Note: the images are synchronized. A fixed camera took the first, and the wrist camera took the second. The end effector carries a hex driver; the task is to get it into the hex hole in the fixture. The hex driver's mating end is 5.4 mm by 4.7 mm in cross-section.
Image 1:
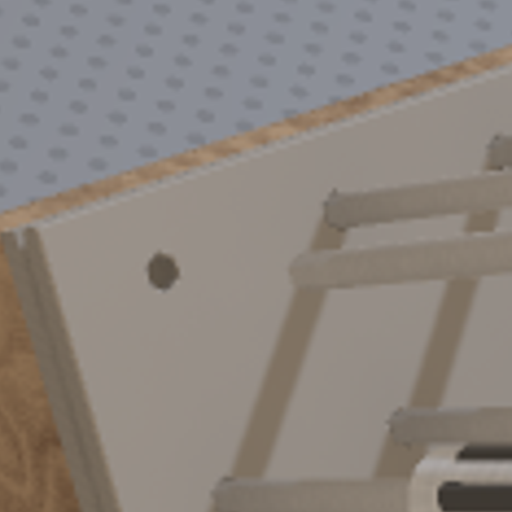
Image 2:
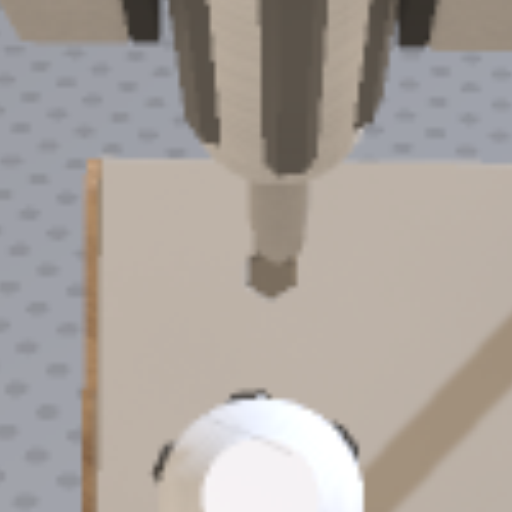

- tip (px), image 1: [302, 272]
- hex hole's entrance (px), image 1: [163, 272]
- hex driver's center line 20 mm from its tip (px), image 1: [392, 263]
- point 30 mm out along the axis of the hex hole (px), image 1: [282, 259]
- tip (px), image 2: [278, 237]
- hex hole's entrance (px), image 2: [270, 272]
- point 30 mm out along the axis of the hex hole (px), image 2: [269, 218]
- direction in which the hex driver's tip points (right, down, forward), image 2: [-0.01, 0.01, 1.00]
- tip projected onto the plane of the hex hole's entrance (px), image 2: [278, 293]
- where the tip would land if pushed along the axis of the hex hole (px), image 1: [172, 285]

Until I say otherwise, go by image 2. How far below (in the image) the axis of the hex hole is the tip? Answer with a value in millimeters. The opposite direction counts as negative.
+2.3

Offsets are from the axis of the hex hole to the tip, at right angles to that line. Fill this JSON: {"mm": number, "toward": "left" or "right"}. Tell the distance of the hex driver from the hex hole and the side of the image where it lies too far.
{"mm": 0.8, "toward": "right"}

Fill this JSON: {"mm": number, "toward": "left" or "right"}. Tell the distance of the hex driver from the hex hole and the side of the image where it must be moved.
{"mm": 0.8, "toward": "left"}
